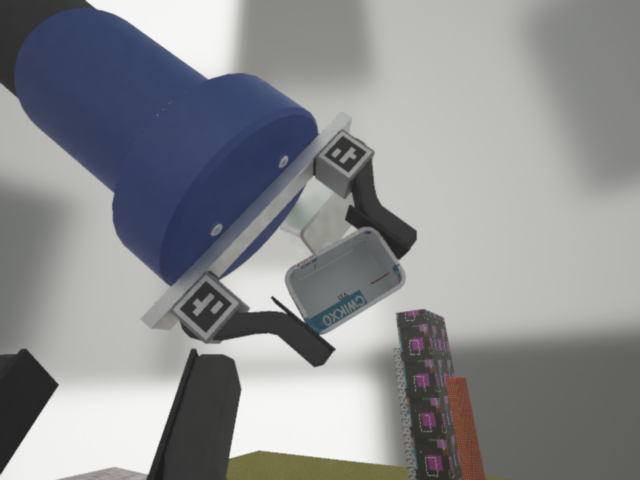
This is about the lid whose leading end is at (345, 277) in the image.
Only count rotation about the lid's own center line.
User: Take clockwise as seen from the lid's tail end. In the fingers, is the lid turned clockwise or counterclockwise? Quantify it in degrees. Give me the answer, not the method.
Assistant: counterclockwise, 21°

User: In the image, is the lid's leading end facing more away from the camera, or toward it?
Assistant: toward

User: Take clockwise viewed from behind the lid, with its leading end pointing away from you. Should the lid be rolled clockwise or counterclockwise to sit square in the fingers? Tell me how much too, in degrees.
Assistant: clockwise, 21°

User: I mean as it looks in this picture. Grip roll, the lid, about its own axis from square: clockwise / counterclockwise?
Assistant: clockwise
